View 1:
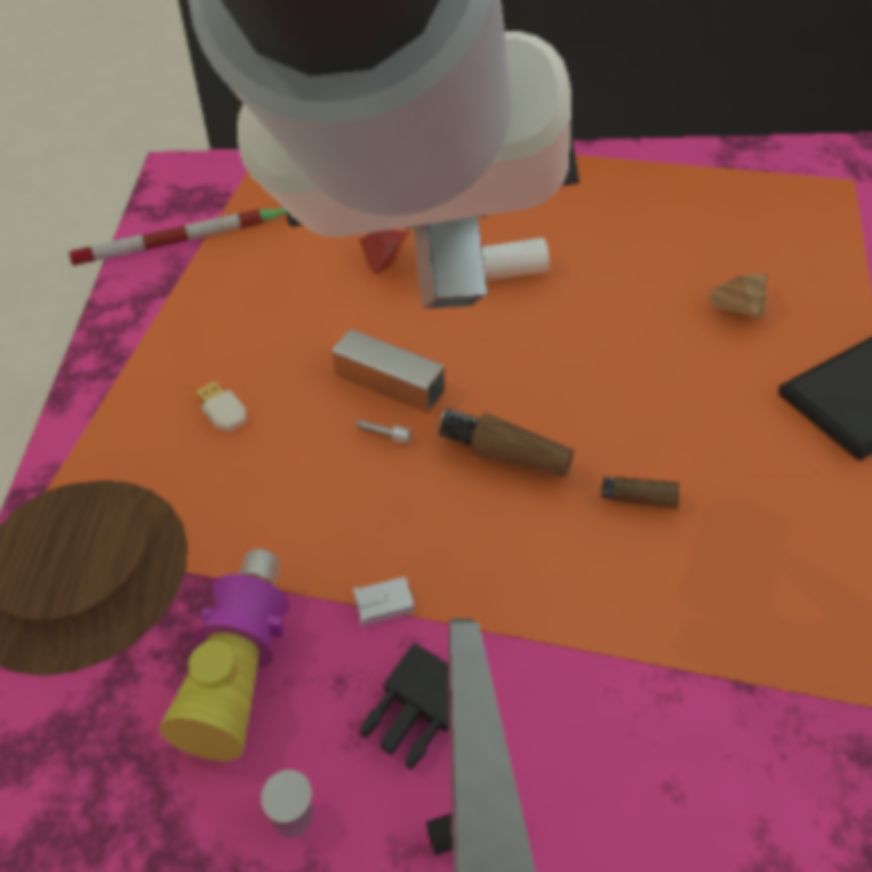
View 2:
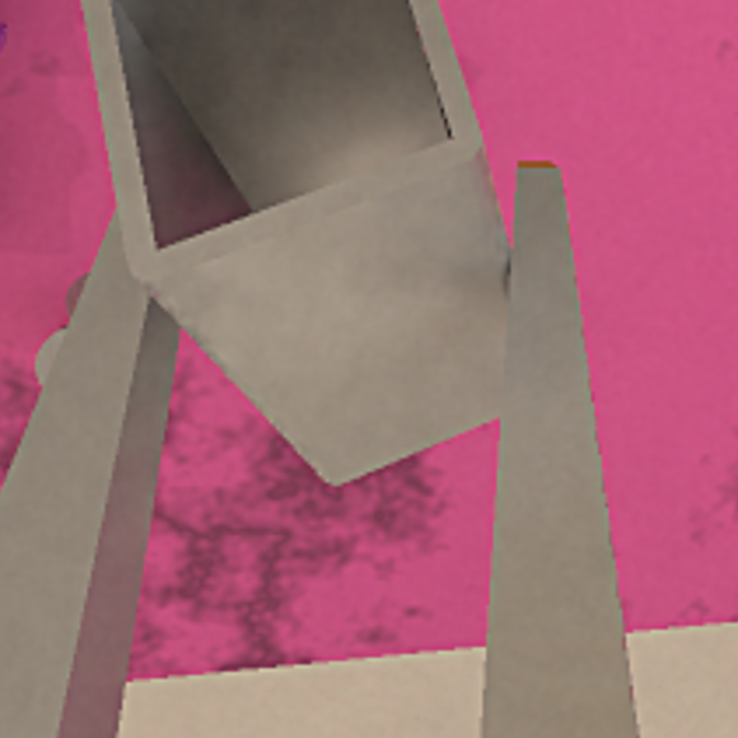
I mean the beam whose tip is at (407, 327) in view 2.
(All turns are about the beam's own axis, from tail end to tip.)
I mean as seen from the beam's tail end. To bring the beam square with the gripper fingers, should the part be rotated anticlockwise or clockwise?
Clockwise
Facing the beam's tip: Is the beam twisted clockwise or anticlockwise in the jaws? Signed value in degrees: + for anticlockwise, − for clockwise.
-22
